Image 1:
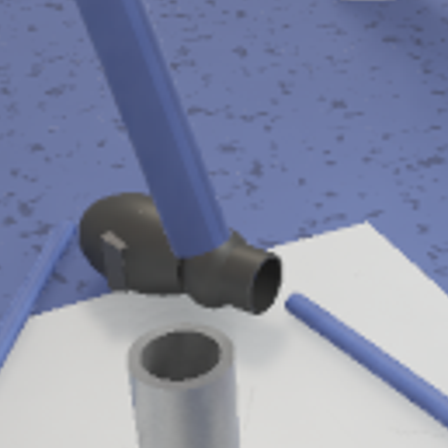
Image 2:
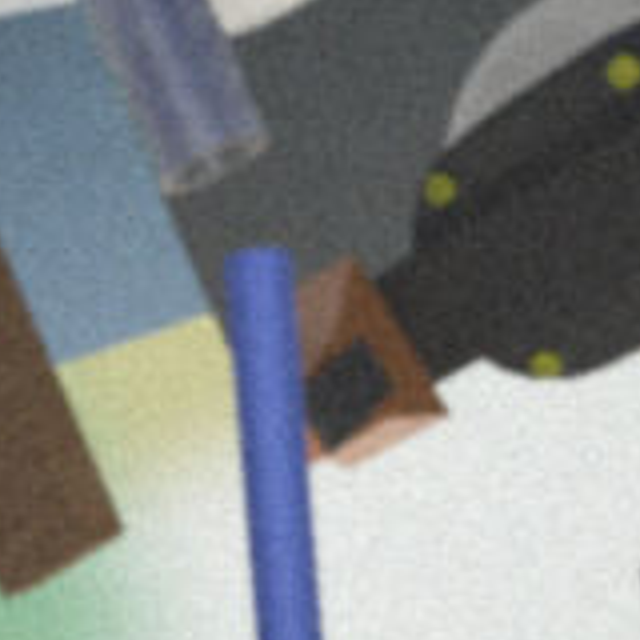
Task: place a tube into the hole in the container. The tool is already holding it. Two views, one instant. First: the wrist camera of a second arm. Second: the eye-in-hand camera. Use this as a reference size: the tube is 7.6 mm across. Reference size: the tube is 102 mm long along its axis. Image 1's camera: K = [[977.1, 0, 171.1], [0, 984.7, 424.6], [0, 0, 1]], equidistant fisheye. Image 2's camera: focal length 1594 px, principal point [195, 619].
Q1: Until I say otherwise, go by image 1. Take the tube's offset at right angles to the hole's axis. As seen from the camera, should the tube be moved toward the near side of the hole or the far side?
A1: near
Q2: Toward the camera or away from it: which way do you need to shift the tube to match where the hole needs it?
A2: Toward
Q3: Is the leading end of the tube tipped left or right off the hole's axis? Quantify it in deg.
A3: right, 15°
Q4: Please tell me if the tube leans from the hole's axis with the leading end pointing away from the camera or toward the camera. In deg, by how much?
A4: toward, 12°
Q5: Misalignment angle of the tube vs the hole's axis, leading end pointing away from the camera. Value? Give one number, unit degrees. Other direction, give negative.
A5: -12
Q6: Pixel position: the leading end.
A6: [202, 242]
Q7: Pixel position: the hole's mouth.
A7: [180, 355]
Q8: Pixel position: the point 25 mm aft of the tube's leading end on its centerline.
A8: [131, 55]
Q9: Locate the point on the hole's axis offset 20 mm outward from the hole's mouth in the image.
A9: [166, 218]
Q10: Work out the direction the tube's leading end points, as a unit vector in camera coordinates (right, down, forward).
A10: [0.34, 0.81, 0.47]
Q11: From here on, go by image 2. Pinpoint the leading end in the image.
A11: [257, 256]
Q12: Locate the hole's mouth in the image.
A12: [214, 164]
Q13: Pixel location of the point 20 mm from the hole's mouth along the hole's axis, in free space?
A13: [283, 323]
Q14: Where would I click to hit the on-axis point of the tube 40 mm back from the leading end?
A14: [287, 615]
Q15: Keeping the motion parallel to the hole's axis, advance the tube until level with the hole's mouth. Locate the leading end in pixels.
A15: [210, 149]
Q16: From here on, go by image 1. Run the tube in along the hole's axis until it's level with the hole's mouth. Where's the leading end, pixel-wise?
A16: [208, 327]
